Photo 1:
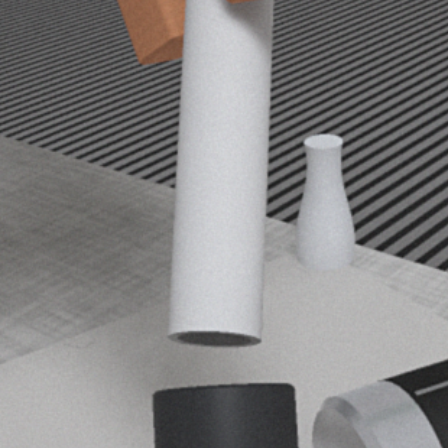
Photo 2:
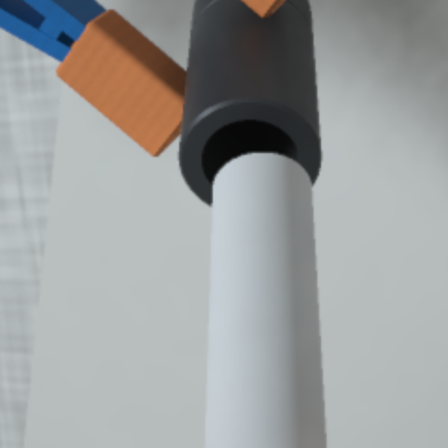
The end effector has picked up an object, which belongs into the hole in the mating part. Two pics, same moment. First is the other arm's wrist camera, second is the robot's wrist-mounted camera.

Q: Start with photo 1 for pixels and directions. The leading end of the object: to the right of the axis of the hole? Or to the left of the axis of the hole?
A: Left

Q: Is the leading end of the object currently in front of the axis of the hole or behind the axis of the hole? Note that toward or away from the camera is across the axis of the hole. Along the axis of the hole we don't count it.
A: Behind

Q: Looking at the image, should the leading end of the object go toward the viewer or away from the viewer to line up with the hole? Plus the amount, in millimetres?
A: Toward, 1.2 mm

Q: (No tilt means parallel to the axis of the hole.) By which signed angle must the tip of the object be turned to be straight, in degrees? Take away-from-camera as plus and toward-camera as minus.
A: +4.2°

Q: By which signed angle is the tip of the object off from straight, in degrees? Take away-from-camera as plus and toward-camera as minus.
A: -4.2°

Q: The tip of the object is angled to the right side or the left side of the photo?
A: It is angled to the left side.

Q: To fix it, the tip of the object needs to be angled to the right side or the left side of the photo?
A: It needs to be angled to the right side.
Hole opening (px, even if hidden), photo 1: (223, 388)
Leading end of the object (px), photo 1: (214, 339)
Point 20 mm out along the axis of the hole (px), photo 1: (214, 217)
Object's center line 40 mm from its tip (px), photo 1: (228, 23)
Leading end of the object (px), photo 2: (262, 190)
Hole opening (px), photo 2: (250, 161)
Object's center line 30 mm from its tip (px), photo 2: (265, 406)
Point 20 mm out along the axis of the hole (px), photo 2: (248, 270)
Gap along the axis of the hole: 5.8 mm
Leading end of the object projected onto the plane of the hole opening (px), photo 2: (262, 161)
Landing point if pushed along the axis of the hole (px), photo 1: (217, 389)

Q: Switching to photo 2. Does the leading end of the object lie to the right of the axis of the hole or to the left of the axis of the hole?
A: Right

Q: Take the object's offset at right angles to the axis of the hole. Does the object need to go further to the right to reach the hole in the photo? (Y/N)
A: N

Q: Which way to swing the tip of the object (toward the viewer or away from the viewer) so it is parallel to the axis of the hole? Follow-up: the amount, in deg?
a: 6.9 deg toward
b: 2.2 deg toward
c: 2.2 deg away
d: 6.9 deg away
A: d

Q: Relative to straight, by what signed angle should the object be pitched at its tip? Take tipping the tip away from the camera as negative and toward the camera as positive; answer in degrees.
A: -6.9°
